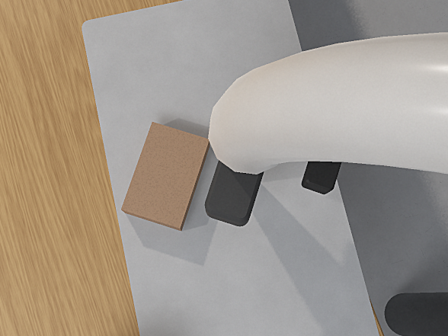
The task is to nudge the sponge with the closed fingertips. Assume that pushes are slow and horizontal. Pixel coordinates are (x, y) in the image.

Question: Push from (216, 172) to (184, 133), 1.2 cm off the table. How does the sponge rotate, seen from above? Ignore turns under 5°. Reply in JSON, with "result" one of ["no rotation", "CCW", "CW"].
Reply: {"result": "CCW"}
